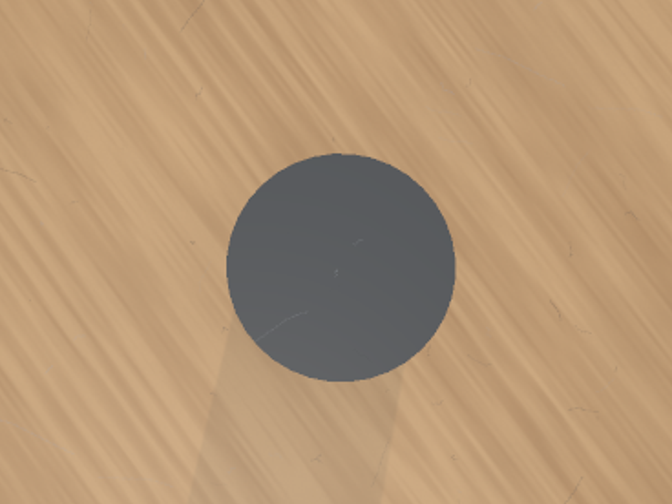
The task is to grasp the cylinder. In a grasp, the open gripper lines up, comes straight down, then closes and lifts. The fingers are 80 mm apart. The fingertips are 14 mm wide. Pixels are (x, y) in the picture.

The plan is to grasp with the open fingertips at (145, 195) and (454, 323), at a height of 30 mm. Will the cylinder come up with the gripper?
Yes
